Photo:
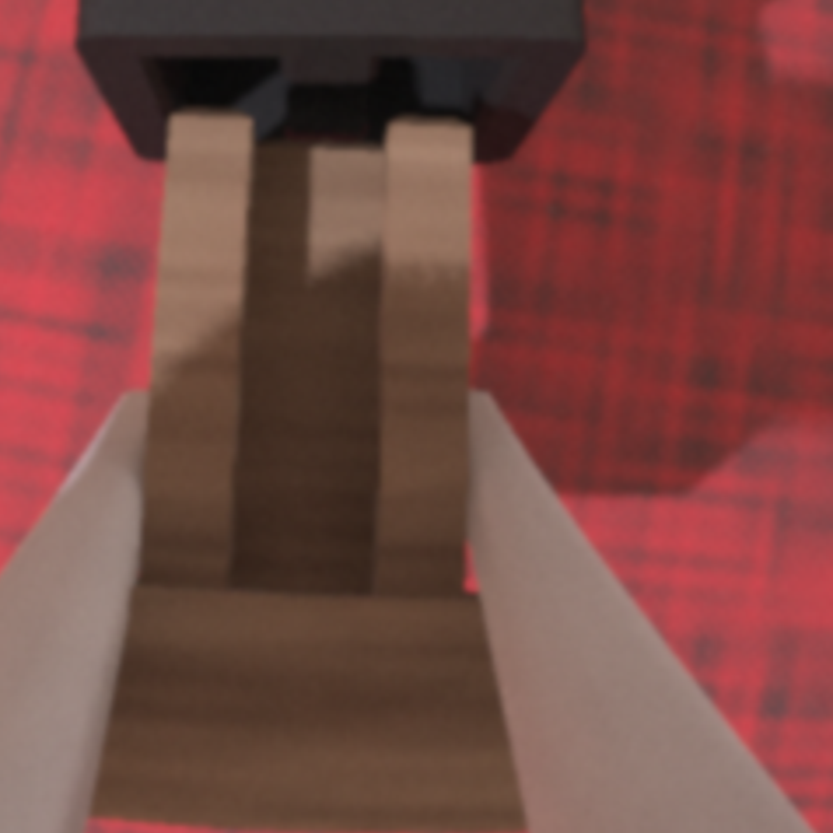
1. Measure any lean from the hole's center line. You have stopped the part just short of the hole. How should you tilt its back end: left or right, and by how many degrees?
Right, 2°
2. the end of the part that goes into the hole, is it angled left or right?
right
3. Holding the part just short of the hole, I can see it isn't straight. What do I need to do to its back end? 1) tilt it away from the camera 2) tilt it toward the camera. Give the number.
1
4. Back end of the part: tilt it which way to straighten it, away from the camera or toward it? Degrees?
Away from the camera, 6°
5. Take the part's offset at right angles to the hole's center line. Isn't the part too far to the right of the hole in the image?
No
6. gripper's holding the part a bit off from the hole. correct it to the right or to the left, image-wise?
to the right
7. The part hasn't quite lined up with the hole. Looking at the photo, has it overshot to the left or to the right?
It has overshot to the left.
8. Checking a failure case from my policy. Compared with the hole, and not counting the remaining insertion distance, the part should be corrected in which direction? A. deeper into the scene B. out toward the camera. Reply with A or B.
B
